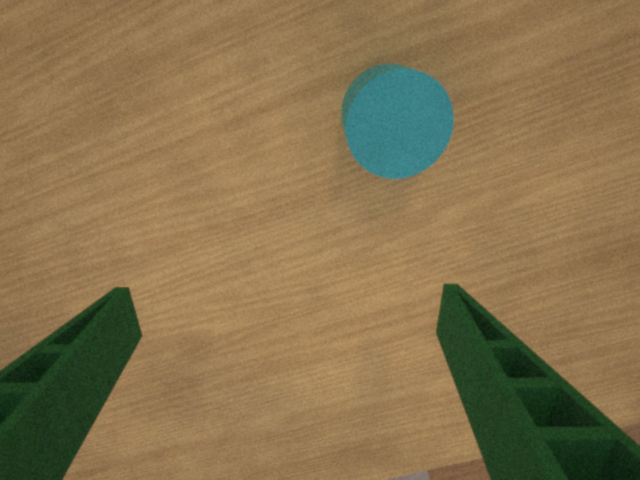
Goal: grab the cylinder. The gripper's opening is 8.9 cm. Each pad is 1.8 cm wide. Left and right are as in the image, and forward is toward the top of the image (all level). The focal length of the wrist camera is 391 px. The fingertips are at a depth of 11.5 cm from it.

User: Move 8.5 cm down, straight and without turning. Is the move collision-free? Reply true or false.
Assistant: false

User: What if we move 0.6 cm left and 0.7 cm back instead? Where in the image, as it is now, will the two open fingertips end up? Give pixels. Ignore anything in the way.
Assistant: (120, 332) and (415, 329)

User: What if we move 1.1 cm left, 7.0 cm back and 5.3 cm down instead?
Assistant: (188, 359) and (367, 358)

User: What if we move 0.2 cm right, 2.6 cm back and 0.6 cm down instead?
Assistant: (166, 363) and (431, 360)

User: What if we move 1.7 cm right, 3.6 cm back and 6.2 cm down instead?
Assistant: (242, 291) and (429, 289)
